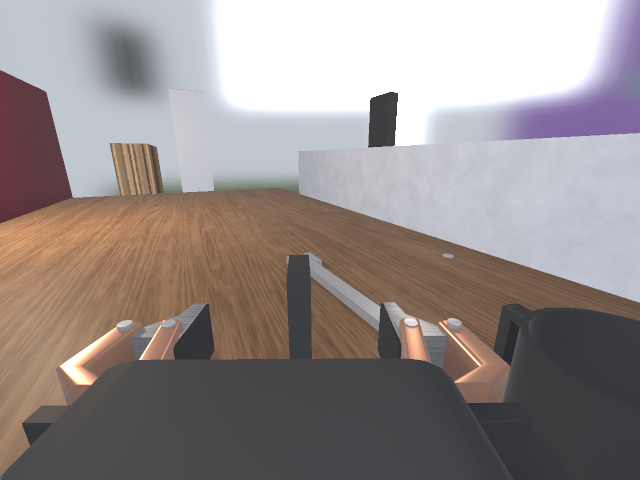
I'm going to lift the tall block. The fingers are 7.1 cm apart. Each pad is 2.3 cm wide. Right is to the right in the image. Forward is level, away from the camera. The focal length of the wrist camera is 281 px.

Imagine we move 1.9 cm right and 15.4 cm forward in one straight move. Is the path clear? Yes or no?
No

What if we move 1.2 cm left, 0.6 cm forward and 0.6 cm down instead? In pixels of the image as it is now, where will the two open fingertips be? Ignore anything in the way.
(191, 331) and (348, 330)

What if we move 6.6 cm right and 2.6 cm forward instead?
(359, 297) and (497, 297)

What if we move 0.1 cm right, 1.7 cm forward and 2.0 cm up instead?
(223, 268) and (376, 267)

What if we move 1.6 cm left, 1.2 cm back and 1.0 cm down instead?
(165, 367) and (344, 366)
